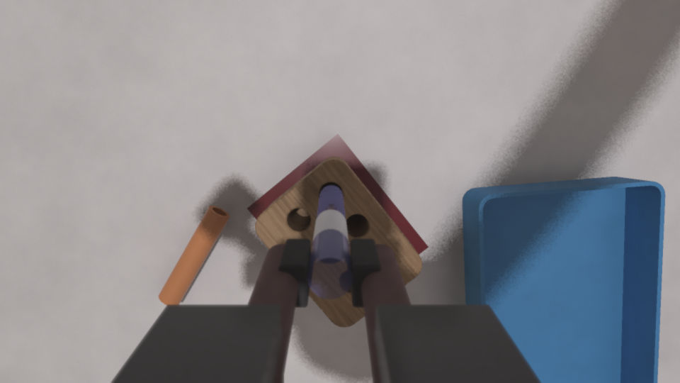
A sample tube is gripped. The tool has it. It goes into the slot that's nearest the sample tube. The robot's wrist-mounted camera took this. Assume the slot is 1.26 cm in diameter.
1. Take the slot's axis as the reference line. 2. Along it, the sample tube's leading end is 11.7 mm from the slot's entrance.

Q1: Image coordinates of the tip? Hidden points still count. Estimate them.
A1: (331, 196)
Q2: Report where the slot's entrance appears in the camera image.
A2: (330, 194)
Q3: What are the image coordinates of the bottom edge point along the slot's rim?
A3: (330, 206)
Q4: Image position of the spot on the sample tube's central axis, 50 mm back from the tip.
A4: (330, 228)
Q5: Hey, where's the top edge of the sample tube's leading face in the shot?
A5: (331, 186)
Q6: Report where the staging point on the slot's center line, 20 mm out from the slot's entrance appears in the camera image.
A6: (330, 200)
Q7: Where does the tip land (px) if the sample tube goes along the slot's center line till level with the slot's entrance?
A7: (331, 192)
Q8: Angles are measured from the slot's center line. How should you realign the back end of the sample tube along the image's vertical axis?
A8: Tilt it up
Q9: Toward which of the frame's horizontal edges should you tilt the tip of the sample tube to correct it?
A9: Toward the bottom edge
